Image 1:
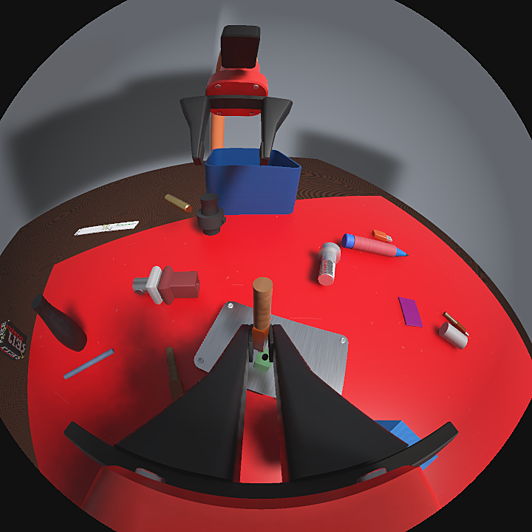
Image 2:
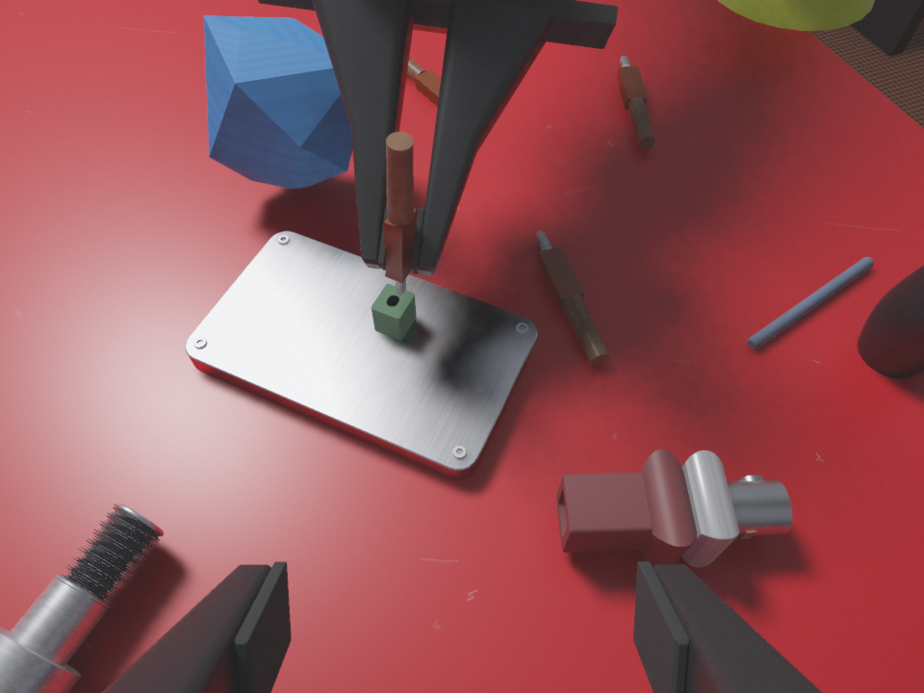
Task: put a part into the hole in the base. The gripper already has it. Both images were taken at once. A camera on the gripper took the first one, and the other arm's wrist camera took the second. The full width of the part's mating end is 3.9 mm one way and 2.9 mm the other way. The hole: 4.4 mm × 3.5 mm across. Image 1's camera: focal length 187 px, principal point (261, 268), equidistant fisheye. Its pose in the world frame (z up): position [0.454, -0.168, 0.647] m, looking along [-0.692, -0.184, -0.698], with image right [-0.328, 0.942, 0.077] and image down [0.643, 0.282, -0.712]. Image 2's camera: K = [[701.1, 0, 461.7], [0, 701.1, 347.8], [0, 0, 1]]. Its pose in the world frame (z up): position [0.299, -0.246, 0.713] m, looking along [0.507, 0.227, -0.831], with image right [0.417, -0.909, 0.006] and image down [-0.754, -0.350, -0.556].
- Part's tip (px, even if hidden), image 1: (260, 350)
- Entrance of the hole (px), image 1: (265, 356)
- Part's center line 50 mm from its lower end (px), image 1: (262, 300)
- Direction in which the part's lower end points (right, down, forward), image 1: [-0.01, 0.72, 0.69]
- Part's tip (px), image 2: (400, 292)
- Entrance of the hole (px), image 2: (392, 300)
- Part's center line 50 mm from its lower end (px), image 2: (400, 170)
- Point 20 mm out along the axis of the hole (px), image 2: (387, 259)
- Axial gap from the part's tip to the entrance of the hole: 6.9 mm
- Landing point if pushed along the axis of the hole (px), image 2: (402, 305)
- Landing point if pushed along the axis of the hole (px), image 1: (259, 354)
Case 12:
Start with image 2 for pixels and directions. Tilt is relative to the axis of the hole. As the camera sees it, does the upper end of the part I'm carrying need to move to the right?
No
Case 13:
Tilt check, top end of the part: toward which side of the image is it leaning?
Right
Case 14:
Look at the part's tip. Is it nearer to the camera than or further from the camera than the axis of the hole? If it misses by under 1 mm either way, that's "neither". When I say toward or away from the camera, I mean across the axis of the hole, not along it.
Nearer
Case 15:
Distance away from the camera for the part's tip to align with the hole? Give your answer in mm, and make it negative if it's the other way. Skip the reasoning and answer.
2.4
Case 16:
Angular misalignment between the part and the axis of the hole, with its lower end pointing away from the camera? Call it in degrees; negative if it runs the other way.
1
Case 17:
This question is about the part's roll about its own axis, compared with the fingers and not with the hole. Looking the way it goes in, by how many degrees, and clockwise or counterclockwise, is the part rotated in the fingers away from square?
It's rotated 19° clockwise away from square.
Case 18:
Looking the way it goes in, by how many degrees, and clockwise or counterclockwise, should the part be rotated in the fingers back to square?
It should be rotated 19° counterclockwise back to square.
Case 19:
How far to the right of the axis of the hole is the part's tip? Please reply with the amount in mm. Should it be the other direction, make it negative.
2.8
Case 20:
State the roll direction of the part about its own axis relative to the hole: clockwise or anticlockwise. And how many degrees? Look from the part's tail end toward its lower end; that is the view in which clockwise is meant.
0 degrees
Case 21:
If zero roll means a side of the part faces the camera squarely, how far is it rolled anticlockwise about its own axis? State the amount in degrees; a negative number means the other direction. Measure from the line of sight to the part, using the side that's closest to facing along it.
-28
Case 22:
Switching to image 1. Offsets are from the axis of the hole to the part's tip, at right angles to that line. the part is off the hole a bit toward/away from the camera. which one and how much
away, 0.8 mm
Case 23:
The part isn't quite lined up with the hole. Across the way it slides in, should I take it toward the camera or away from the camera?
toward
